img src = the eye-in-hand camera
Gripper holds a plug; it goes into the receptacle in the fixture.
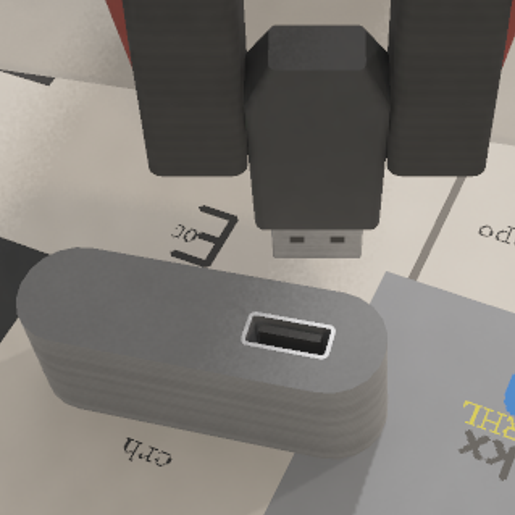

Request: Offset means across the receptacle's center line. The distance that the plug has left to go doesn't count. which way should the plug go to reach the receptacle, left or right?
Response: left

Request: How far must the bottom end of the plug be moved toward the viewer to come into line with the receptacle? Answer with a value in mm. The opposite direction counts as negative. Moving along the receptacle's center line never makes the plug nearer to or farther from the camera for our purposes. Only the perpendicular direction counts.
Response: +1

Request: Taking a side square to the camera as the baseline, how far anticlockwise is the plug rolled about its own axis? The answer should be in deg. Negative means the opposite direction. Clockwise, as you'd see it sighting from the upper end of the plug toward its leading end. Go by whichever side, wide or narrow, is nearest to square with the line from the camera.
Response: 0.0
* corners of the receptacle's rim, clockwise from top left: [253, 314], [331, 329], [324, 356], [244, 341]
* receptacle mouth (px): [288, 335]
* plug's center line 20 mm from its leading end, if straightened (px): [309, 146]
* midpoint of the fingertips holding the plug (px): [317, 140]
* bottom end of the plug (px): [317, 244]

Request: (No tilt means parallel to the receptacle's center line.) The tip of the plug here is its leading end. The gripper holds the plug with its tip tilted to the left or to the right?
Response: The tip is tilted to the left.

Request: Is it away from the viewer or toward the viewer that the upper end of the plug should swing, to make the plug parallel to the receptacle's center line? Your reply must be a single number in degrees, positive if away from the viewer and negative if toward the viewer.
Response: +10.1

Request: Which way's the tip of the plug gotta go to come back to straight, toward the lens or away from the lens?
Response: Toward
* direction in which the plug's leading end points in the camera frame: [0.00, 0.46, 0.89]
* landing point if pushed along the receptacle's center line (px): [323, 324]
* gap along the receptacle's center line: 20 mm
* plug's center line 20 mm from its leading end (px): [317, 168]

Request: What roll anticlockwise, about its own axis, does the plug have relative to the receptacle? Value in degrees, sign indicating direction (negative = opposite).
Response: +13.8
